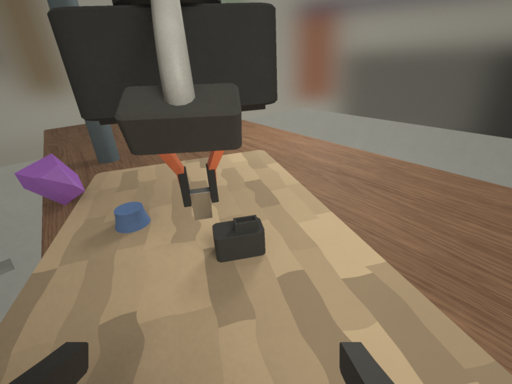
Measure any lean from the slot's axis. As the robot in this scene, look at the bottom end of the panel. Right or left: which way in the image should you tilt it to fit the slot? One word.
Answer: right

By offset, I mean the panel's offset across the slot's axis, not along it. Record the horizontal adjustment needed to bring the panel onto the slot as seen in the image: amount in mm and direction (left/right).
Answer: 42 mm right

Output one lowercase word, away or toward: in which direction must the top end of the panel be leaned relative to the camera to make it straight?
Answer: away

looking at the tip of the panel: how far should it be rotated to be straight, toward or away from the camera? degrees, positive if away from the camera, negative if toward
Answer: -25°
